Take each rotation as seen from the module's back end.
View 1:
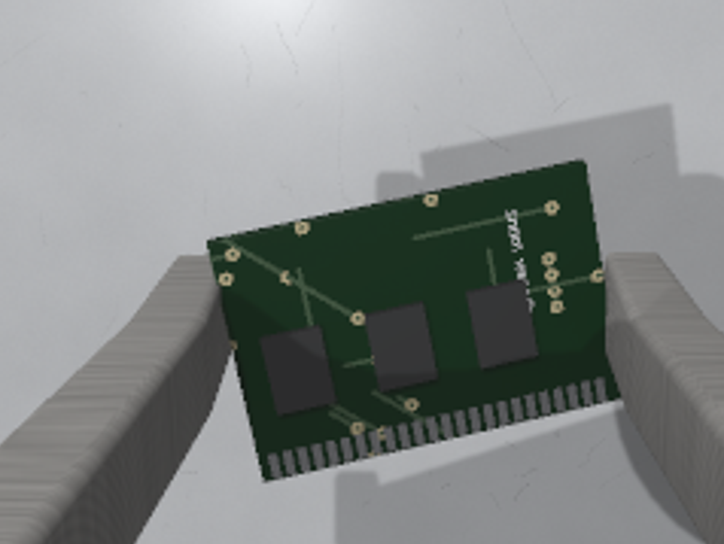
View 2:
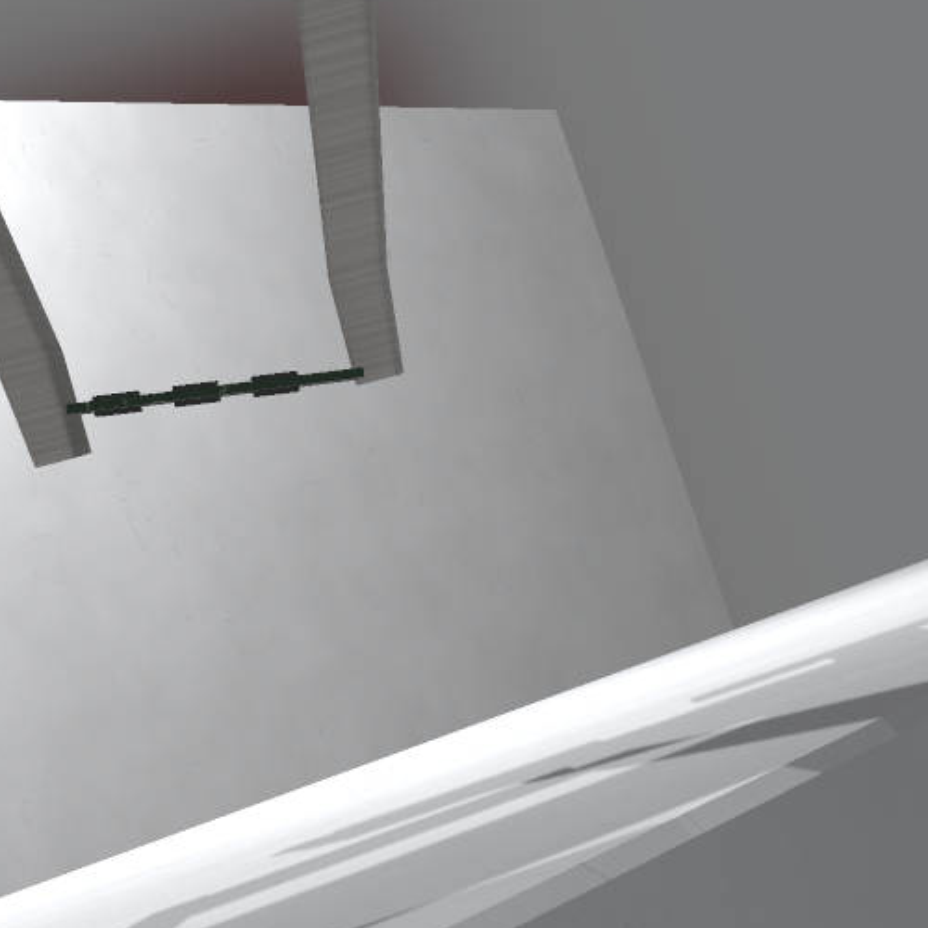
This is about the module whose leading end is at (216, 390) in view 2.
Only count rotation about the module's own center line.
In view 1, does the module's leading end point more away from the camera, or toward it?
away

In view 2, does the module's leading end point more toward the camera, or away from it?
toward

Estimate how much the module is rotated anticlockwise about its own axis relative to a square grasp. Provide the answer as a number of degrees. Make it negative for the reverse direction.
7

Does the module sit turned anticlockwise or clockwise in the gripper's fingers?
anticlockwise
